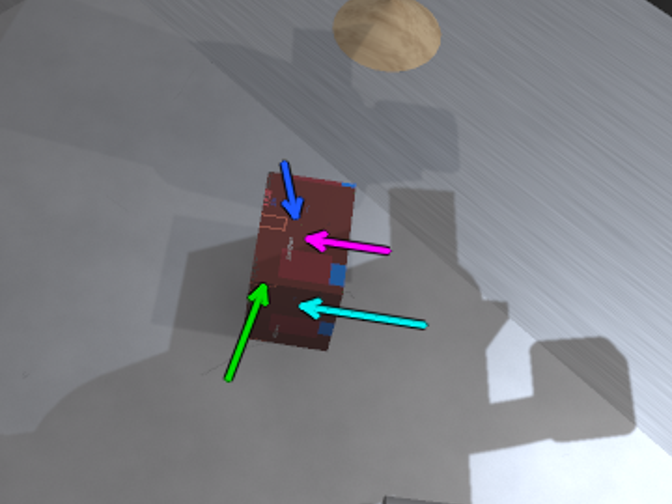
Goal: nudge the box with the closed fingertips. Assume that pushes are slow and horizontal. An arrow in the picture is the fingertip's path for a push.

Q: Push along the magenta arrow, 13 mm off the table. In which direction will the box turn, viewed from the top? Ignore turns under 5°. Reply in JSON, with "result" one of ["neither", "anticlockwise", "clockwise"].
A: {"result": "anticlockwise"}
